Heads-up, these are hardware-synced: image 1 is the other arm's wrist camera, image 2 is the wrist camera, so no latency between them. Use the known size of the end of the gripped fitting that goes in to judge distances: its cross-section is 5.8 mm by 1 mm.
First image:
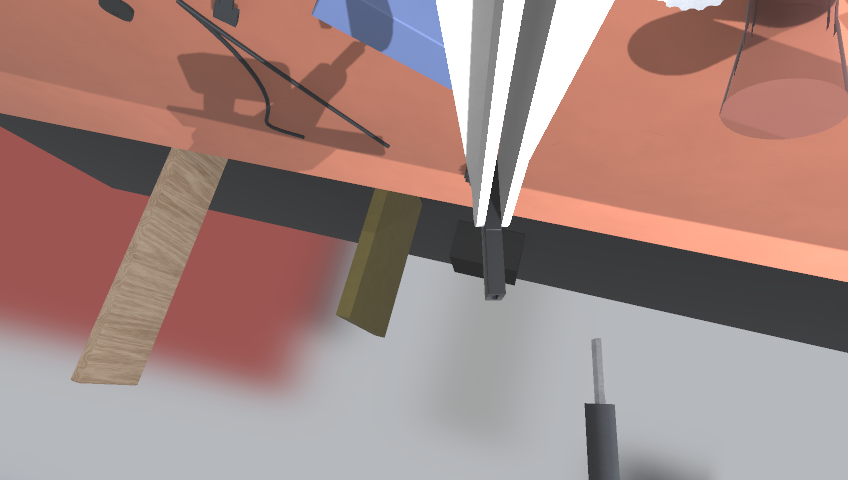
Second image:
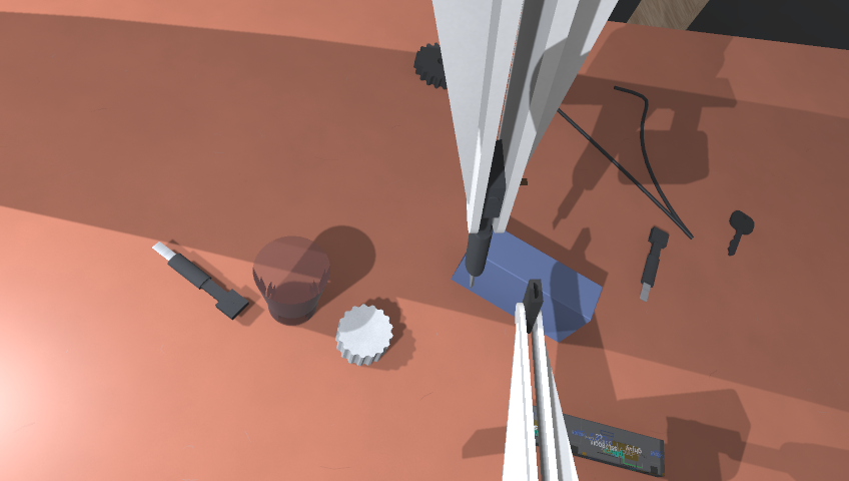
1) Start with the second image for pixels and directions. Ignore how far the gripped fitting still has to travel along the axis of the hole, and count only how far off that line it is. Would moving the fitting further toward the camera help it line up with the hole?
No
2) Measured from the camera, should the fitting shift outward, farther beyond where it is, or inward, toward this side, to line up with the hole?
Outward
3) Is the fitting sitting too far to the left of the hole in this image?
Yes
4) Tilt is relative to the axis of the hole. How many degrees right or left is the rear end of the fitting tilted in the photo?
3.0° right.
